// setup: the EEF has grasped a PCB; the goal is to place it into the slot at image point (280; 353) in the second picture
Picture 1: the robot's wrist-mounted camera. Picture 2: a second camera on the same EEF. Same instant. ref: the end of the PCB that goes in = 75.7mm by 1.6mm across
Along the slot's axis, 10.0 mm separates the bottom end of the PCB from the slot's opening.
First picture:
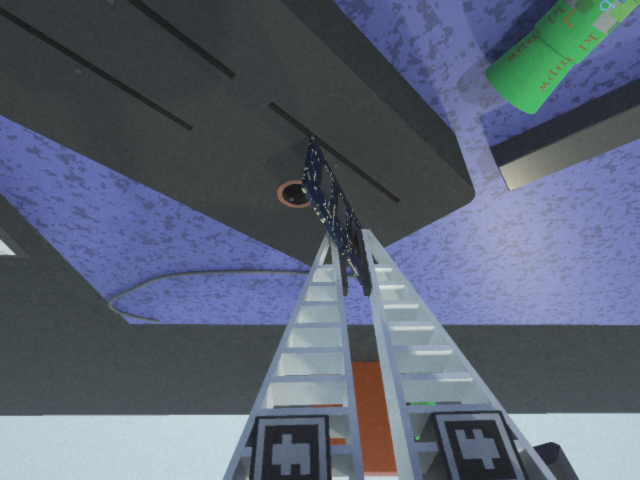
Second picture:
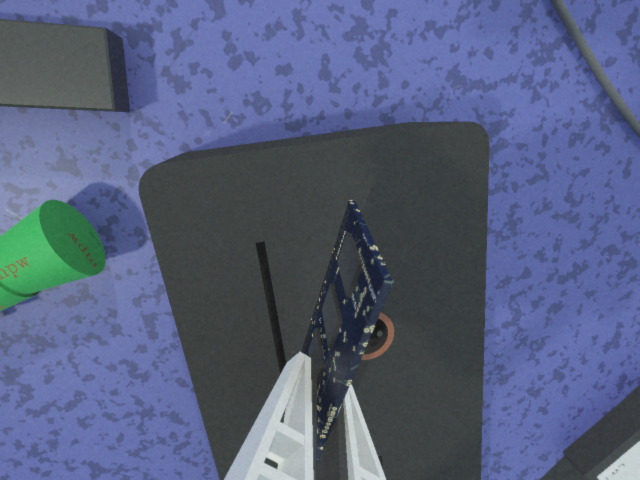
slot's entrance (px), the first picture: (343, 159)
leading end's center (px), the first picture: (350, 207)
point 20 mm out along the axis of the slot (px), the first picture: (345, 195)
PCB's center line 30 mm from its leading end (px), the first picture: (349, 256)
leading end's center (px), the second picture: (313, 319)
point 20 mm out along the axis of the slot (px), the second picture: (285, 397)
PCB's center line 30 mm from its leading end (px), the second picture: (325, 412)
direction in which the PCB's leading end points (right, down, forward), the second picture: [-0.10, -0.48, 0.87]
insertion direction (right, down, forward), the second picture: [-0.17, -0.30, 0.94]
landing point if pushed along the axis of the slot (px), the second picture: (308, 303)
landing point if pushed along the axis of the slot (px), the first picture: (348, 191)
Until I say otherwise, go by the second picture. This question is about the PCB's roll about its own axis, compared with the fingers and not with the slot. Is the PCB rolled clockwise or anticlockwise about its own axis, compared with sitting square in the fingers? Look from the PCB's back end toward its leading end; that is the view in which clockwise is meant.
anticlockwise
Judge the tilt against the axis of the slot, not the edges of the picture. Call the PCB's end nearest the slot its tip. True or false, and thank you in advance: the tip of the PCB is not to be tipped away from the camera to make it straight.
False
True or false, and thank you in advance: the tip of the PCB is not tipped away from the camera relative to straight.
True
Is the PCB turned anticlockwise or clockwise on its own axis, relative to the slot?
clockwise
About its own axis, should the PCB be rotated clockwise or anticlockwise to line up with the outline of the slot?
anticlockwise
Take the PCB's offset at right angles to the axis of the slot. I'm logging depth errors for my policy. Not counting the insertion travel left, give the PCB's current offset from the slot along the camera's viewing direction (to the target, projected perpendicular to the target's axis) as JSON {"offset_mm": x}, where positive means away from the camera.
{"offset_mm": -15.4}
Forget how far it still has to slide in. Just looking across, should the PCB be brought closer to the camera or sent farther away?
farther away
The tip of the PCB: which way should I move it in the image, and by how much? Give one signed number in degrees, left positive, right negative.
6°
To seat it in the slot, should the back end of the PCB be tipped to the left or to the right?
right
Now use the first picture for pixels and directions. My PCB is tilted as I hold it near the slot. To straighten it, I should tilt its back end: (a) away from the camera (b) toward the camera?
a
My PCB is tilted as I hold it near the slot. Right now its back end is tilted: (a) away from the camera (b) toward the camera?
b
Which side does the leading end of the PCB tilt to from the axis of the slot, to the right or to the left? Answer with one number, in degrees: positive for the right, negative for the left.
3
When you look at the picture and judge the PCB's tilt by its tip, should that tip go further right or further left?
The tip should go further left.
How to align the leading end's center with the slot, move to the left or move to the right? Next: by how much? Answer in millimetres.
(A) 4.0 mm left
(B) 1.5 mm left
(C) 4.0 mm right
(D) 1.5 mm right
B
